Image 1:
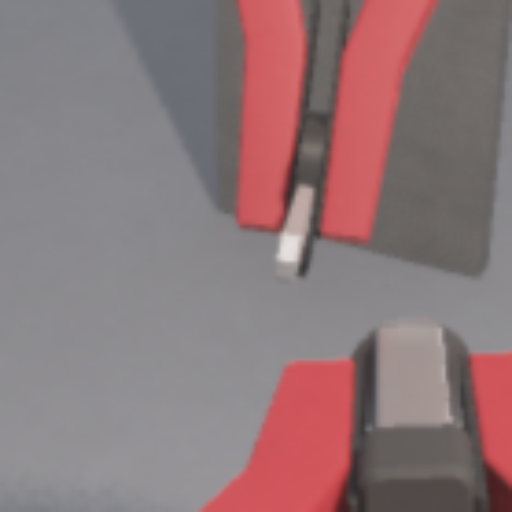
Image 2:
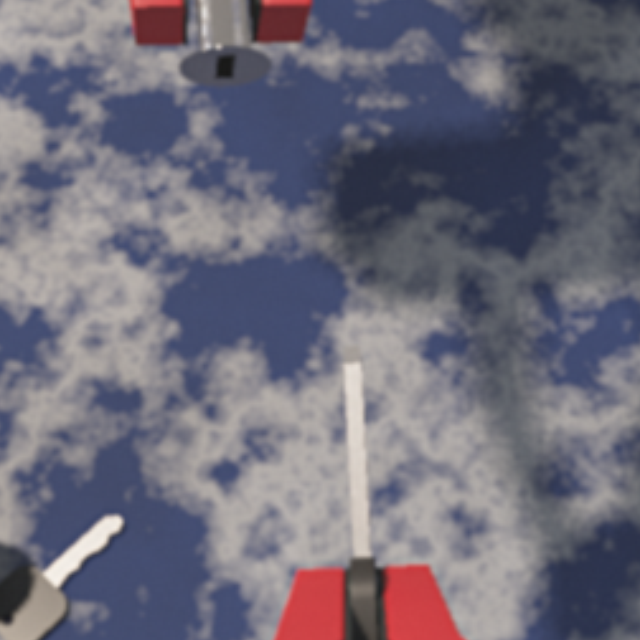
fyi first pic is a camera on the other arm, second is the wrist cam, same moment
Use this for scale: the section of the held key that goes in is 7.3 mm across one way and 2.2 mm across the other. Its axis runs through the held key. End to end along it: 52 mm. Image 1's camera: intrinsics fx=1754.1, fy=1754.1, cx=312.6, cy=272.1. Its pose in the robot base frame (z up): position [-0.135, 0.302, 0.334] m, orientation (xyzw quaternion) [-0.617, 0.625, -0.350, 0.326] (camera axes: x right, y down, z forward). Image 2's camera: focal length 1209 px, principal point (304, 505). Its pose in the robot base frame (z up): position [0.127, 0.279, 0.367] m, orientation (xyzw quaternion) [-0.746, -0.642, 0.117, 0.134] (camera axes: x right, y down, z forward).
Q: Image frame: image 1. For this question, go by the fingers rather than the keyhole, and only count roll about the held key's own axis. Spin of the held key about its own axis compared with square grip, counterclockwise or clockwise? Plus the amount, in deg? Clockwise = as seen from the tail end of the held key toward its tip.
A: Counterclockwise, 2°
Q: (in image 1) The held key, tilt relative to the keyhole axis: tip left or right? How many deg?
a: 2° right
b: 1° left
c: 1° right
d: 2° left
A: d
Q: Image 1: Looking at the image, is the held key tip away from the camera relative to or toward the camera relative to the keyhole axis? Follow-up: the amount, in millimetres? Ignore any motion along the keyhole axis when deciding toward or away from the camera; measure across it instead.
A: Away, 1.4 mm
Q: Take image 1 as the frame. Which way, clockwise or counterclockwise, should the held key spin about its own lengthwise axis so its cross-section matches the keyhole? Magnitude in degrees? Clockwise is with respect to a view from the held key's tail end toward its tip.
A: Clockwise, 11°
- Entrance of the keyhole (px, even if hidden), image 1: (411, 380)
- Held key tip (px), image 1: (285, 269)
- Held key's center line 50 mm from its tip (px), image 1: (312, 178)
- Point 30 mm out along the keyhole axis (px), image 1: (407, 294)
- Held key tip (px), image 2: (352, 347)
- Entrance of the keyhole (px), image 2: (225, 66)
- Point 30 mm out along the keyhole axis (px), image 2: (240, 274)
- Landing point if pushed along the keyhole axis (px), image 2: (330, 62)
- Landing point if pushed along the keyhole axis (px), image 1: (264, 381)
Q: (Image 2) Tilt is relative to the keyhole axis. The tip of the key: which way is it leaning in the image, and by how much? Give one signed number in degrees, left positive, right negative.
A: -2°
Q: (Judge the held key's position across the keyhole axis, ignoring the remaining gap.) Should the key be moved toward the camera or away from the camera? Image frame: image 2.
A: toward the camera
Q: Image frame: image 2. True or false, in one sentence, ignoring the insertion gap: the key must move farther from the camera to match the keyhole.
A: False, it must not move farther from the camera.
